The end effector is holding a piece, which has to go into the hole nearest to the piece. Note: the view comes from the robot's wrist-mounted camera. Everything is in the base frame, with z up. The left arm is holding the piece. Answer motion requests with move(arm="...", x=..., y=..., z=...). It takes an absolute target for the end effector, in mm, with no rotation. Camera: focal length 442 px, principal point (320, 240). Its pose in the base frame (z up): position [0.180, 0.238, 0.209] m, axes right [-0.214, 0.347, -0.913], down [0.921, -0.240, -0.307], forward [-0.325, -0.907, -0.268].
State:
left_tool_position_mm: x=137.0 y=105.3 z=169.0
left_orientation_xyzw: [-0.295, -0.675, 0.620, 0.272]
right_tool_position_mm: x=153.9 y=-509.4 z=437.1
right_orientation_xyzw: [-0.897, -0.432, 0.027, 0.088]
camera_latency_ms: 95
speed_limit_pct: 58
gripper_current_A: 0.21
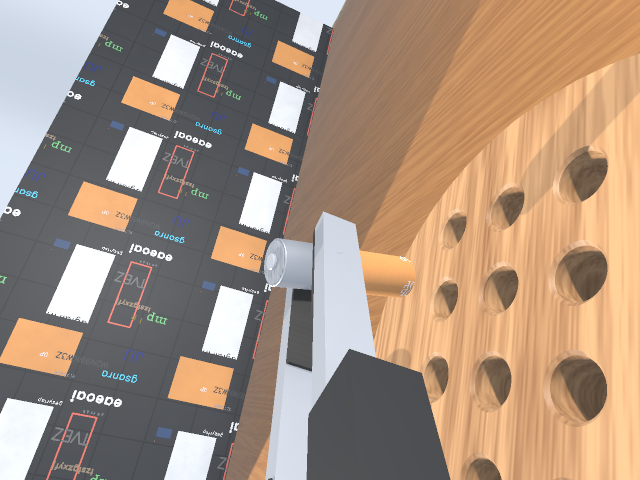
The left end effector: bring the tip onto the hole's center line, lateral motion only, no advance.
move(arm="left", x=138.6, y=101.2, z=169.0)
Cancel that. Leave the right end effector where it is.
move(arm="right", x=153.9, y=-509.4, z=437.1)
